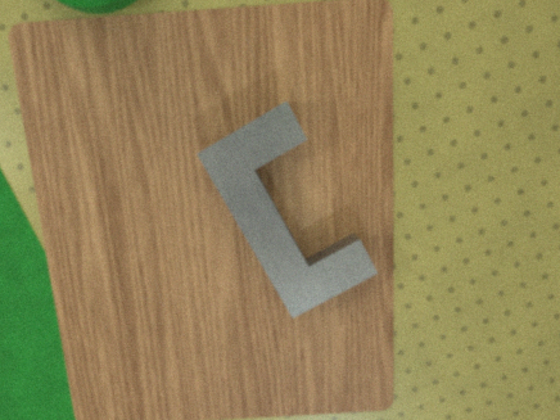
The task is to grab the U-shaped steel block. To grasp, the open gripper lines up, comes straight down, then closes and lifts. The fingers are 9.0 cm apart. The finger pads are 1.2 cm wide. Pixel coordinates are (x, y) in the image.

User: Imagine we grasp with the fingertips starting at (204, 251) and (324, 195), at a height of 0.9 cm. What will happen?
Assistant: It's held firmly, and lifts cleanly.
